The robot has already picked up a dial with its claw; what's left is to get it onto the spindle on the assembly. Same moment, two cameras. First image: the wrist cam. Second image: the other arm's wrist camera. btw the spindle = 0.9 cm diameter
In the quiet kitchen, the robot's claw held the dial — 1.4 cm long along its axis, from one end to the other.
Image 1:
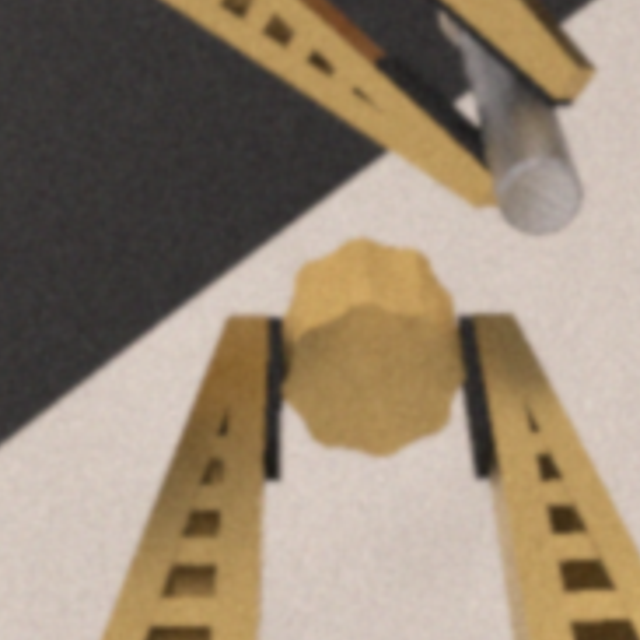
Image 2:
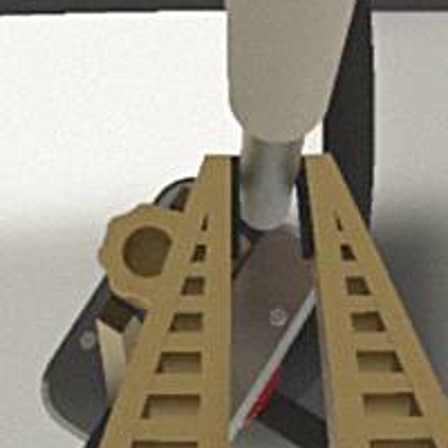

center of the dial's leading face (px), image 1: [368, 311]
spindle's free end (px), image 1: [541, 199]
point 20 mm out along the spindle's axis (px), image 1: [568, 298]
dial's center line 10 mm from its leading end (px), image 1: [372, 363]
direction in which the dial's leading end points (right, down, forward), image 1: [0.02, -0.56, 0.83]
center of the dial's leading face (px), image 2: [148, 252]
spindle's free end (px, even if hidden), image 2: [264, 206]
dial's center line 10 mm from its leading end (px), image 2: [152, 262]
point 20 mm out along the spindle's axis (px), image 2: [261, 231]
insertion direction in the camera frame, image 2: [0.00, -0.25, -0.97]
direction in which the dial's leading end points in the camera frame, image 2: [0.00, -0.25, -0.97]
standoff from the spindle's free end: 0.2 mm
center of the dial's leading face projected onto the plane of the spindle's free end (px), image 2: [148, 251]
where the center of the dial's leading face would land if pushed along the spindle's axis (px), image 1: [368, 310]

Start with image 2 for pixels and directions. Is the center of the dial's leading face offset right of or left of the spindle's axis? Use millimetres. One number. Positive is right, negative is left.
-20.3

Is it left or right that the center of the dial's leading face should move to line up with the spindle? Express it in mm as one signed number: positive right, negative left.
20.3

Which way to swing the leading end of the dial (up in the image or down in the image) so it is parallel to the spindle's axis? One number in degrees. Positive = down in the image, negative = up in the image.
0

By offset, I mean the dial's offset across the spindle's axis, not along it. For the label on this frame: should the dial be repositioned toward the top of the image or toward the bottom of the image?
Top

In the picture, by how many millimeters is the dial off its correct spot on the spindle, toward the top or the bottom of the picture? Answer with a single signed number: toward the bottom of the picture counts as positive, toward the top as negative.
+8.2 mm
